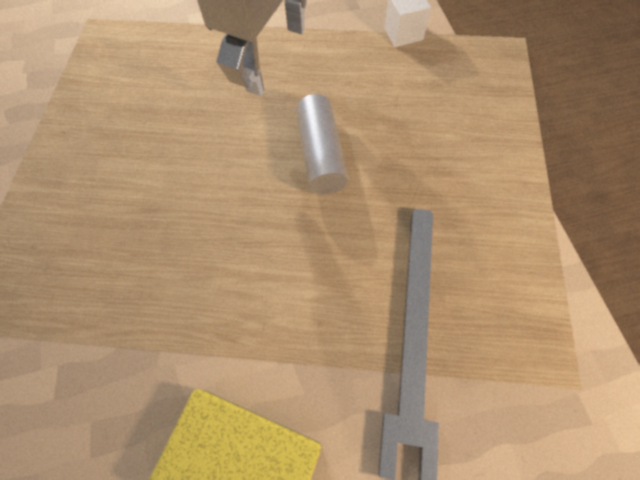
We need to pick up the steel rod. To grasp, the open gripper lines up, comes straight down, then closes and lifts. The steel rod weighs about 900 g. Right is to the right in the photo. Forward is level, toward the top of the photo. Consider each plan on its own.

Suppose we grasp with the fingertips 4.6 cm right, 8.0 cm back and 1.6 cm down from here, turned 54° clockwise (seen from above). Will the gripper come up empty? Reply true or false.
true

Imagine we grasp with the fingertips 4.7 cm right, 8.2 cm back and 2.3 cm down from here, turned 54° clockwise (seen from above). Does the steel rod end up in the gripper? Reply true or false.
false

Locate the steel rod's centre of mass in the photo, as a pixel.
(320, 144)

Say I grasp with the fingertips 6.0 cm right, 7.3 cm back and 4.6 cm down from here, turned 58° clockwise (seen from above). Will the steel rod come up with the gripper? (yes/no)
yes

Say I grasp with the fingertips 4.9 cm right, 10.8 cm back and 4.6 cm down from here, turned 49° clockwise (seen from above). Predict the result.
It swings in the fingers, since they grip too far from its center of mass.

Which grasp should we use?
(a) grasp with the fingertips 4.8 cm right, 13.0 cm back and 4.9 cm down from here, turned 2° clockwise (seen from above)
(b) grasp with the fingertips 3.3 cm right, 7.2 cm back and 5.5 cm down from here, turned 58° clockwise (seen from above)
(b)

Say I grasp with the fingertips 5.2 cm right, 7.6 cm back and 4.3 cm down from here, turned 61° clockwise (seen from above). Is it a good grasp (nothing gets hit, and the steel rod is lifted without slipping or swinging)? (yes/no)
yes

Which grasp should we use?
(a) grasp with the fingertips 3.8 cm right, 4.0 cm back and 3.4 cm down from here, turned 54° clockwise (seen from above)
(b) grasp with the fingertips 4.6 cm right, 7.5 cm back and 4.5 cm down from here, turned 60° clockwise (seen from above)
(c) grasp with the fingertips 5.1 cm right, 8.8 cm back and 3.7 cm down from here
(b)

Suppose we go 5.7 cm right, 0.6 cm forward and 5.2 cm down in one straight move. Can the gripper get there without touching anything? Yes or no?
No
